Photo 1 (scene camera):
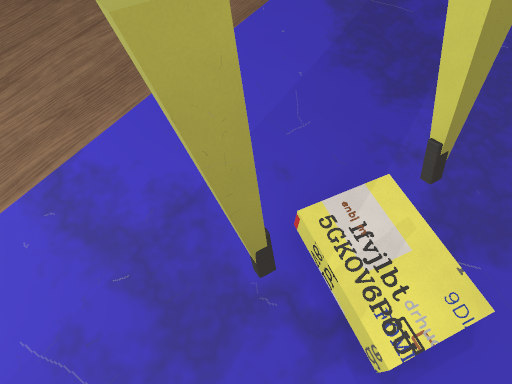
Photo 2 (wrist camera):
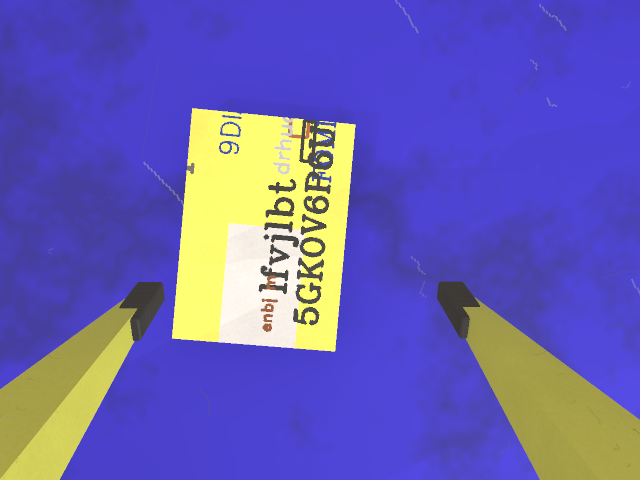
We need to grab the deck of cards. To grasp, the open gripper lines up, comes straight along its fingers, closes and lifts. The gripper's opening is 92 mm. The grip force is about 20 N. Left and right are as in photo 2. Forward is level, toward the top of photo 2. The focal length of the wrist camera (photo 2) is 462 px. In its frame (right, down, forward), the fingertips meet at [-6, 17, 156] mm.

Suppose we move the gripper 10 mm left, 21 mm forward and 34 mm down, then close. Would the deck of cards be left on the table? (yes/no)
no

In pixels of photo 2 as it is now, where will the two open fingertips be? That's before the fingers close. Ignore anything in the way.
[164, 229] and [389, 230]

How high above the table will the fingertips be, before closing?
6 mm

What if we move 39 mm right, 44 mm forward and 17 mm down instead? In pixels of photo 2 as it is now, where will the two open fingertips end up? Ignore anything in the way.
[284, 167] and [525, 169]
